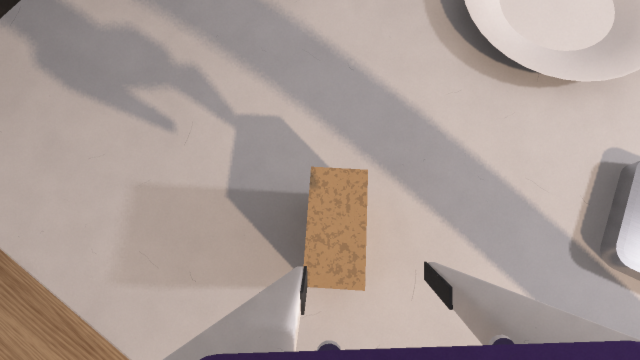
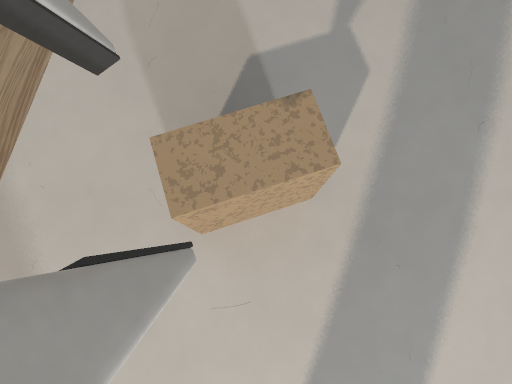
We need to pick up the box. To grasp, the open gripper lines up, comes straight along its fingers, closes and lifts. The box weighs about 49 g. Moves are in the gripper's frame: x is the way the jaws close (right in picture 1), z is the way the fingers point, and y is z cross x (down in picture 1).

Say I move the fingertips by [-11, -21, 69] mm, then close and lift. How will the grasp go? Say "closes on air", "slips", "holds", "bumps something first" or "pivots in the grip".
holds
